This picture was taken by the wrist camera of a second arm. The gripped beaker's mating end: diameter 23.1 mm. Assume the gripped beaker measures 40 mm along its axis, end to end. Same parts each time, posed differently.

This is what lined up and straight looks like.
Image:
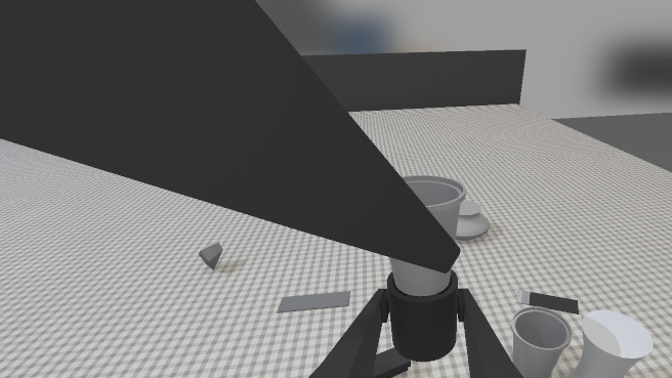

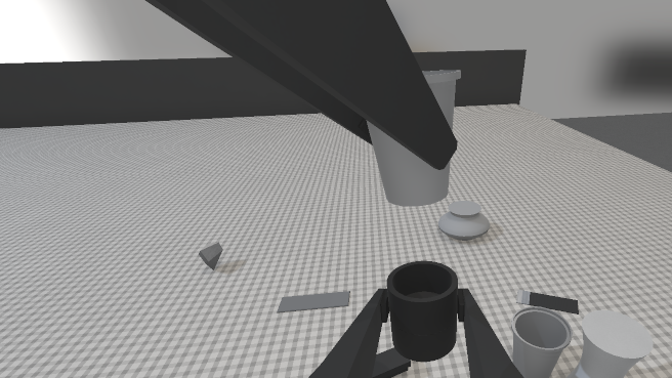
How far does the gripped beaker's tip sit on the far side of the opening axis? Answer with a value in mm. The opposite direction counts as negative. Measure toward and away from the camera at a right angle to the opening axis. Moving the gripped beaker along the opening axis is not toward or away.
2.4

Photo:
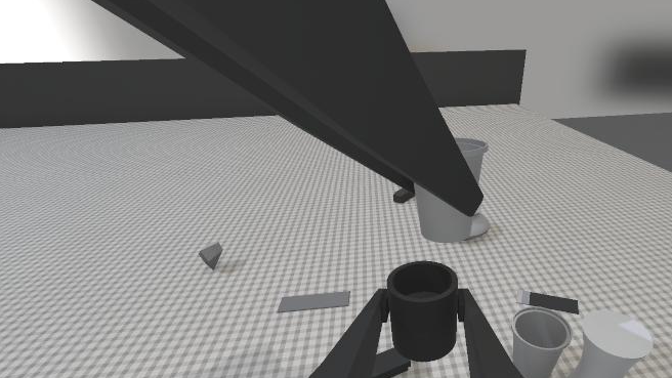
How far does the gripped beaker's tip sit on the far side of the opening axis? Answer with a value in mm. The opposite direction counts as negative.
23.2

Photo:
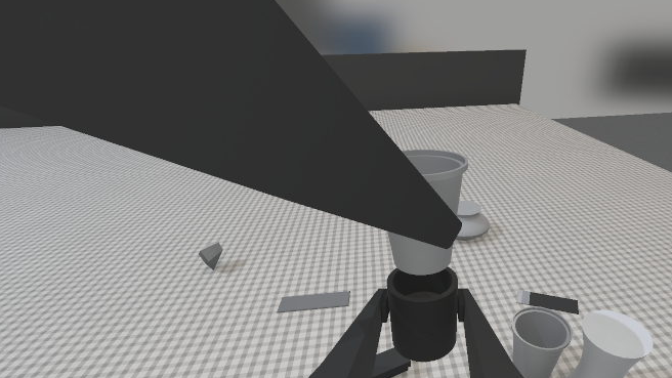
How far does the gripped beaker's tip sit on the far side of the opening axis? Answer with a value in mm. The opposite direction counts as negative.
-0.8

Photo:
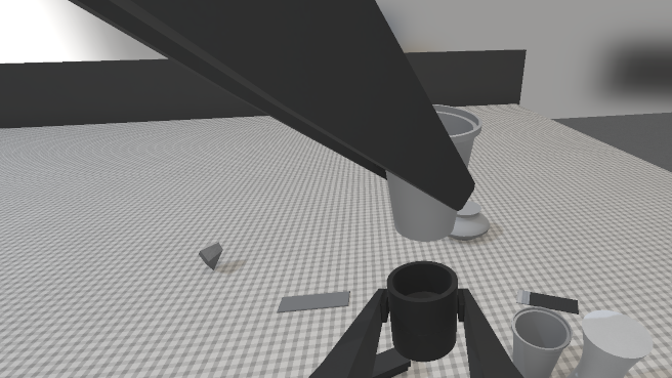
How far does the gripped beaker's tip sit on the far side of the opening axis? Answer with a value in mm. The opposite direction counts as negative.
1.3

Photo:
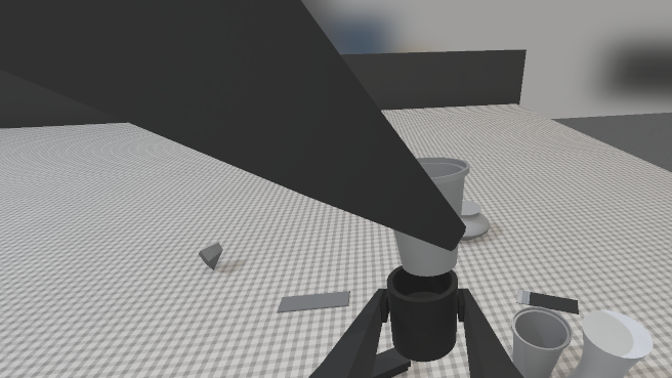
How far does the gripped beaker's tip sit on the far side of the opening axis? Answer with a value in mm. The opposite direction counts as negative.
2.9

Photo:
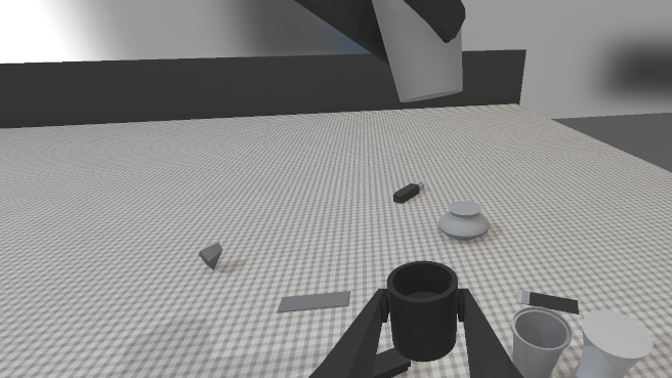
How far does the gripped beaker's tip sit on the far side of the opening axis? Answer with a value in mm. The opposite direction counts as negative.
18.3

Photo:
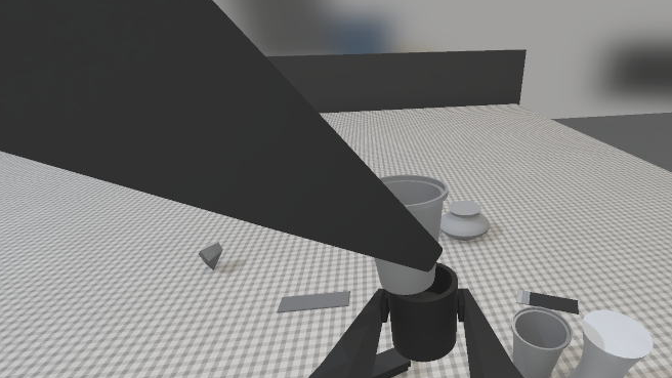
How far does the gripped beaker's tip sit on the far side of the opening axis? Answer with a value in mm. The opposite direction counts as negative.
1.5
